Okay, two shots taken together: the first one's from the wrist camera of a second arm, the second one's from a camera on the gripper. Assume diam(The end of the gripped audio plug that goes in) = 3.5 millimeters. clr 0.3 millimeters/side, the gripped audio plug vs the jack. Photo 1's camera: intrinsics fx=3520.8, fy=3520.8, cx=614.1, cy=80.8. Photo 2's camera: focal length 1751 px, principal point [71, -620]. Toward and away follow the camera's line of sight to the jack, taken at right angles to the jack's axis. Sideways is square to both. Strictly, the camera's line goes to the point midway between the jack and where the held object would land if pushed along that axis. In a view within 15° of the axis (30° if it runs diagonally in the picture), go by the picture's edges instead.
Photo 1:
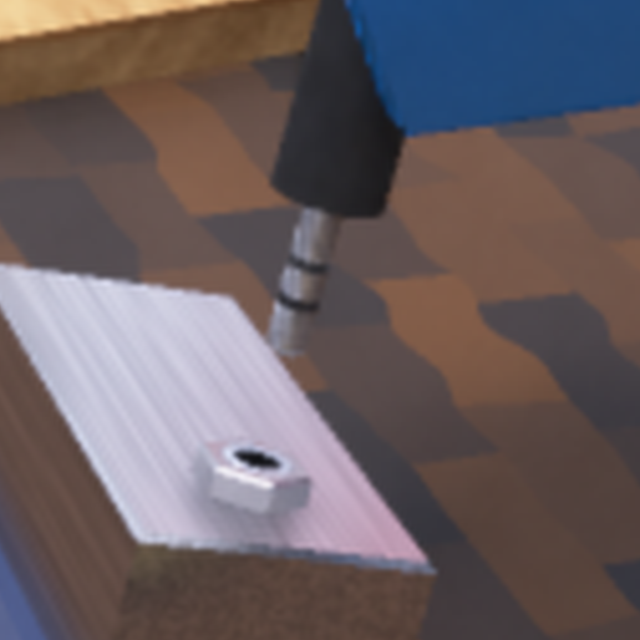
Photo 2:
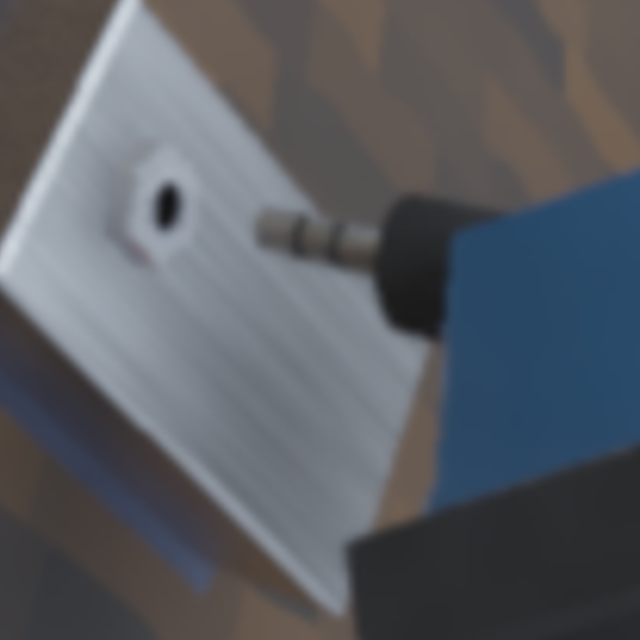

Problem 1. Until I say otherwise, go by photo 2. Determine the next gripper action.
It's lined up and straight, so push it straight in.
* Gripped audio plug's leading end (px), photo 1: [284, 351]
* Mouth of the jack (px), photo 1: [257, 459]
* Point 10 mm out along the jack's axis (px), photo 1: [287, 351]
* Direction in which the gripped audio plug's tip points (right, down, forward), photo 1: [-0.28, 0.94, 0.22]
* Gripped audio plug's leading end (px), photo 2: [261, 226]
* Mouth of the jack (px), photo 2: [166, 206]
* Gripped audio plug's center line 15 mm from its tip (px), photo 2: [420, 265]
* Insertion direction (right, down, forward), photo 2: [-0.73, 0.13, 0.67]
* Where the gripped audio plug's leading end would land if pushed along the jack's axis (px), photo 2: [167, 204]
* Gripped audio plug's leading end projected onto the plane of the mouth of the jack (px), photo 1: [254, 459]
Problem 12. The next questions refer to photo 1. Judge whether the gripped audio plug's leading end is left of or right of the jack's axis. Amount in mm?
Left, 0.2 mm
